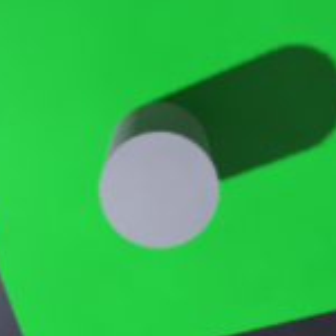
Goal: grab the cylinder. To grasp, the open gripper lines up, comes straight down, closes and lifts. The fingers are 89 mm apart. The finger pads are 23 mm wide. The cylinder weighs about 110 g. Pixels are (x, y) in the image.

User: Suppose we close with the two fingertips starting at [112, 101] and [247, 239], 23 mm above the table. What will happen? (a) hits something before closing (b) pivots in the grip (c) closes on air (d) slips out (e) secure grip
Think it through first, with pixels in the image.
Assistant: Way in: clear.
The fingers overlap it by 46 mm from their tips.
Width at the pads: 47 mm
Once gripped, the pads press on it head-on.
Weight: about 110 g
Center of mass: [158, 170], 5 mm horizontally from the middle of where it's gripped
The pads can hold that.
Answer: e
